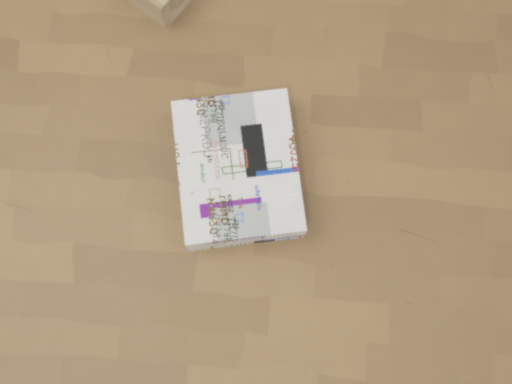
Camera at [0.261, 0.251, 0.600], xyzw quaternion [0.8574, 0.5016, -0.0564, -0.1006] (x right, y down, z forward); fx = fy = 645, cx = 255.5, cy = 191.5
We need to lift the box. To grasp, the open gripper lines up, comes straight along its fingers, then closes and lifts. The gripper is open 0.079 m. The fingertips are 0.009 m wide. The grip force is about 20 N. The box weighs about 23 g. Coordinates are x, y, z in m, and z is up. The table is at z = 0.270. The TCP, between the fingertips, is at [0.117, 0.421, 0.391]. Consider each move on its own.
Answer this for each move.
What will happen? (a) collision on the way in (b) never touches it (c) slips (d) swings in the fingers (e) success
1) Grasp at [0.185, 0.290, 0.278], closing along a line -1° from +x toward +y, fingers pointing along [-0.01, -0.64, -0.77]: a
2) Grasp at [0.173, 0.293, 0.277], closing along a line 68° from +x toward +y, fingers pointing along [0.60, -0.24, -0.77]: e
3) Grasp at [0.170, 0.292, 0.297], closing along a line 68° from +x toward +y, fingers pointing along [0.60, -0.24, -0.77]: b
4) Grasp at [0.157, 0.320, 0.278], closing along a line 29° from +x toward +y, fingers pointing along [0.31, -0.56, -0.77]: c
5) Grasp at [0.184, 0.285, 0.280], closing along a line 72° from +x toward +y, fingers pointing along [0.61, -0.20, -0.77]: e
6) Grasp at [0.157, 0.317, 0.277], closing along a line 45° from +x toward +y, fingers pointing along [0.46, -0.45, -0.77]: c
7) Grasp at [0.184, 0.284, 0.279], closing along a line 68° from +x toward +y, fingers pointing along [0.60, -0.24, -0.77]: e
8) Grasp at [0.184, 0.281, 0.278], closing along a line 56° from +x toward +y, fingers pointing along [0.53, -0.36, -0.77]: e
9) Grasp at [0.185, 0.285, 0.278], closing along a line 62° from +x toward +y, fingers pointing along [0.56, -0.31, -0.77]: e
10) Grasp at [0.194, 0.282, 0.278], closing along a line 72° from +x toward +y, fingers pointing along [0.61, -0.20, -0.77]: e
